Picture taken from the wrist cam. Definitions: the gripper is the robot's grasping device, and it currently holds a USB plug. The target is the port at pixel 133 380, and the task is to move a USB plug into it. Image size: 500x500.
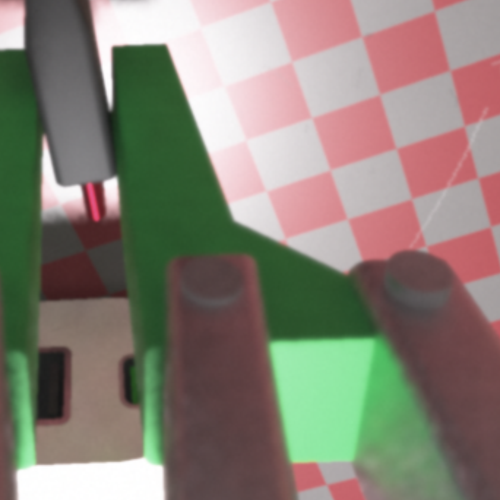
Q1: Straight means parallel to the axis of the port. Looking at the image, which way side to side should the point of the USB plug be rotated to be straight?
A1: Left
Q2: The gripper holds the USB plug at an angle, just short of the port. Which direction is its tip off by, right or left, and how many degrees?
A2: Right, 6 degrees
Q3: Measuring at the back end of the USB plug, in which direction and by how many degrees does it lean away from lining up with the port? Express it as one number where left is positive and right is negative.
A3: +6°
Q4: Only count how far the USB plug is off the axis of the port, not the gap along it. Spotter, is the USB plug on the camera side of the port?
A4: Yes
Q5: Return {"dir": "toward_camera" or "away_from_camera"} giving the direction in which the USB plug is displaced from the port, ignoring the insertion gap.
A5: {"dir": "toward_camera"}
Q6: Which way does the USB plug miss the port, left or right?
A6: left
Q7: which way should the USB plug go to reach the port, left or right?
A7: right
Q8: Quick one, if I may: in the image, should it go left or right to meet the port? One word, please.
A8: right
